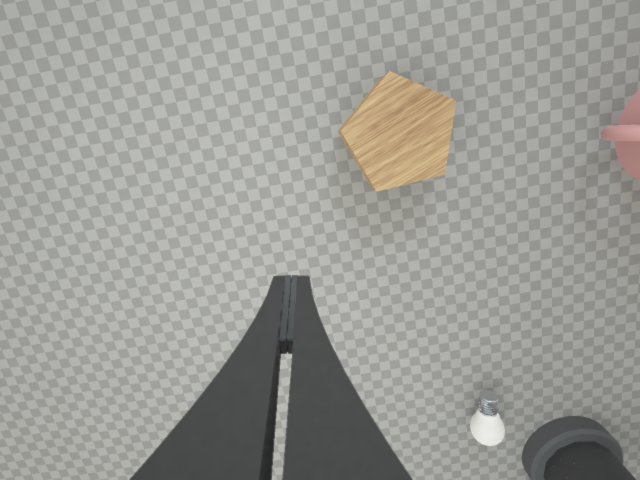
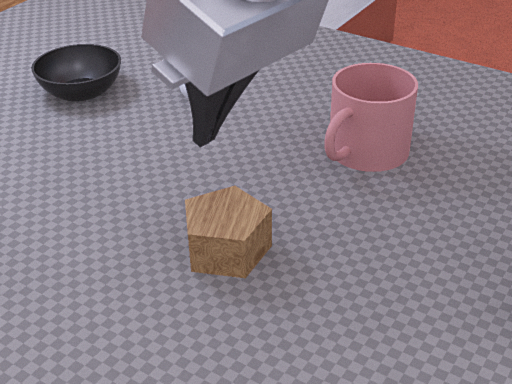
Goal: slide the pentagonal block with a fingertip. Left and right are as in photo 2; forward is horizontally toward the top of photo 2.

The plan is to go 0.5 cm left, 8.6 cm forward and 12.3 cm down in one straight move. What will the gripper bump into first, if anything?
Nothing
